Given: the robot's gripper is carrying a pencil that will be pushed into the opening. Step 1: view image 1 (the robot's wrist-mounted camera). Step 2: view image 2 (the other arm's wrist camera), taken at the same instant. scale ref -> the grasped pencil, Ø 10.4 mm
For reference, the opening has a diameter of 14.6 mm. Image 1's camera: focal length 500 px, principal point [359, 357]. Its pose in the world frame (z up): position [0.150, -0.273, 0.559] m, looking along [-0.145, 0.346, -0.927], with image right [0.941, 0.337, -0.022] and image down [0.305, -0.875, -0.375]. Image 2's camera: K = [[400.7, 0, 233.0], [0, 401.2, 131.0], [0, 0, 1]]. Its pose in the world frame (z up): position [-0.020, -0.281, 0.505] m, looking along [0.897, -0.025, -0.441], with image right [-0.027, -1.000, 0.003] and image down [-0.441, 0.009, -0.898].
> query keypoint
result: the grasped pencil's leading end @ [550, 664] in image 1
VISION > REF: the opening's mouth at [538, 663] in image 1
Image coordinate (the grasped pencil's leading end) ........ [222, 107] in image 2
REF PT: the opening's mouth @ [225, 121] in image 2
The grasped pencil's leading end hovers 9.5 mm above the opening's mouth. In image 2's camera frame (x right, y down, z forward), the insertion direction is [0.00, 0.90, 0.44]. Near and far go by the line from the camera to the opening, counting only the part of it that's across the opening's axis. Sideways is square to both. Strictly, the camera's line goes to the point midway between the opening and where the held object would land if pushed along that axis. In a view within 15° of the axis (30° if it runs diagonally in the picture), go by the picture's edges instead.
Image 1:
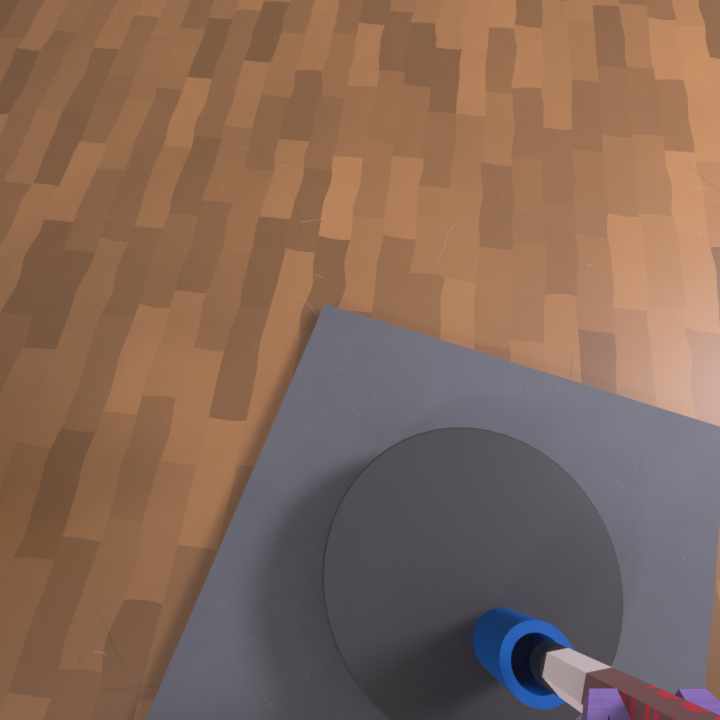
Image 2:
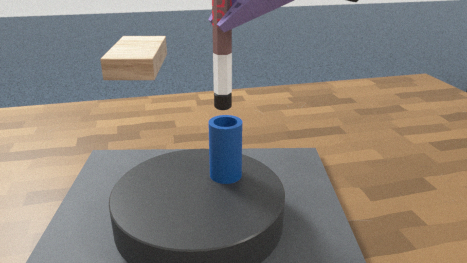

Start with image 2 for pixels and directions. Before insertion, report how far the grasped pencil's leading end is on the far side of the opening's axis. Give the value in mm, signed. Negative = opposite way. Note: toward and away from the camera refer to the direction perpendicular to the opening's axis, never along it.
0
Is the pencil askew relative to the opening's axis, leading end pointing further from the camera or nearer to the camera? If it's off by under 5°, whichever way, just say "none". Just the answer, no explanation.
none
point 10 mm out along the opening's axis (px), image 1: [551, 671]
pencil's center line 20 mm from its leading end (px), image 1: [581, 682]
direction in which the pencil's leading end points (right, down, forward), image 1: [0.02, 0.38, 0.93]
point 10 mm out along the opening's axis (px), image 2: [225, 106]
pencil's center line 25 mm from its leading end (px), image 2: [222, 66]
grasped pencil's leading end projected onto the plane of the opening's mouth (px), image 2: [223, 122]
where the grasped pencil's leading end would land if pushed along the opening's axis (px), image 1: [538, 657]
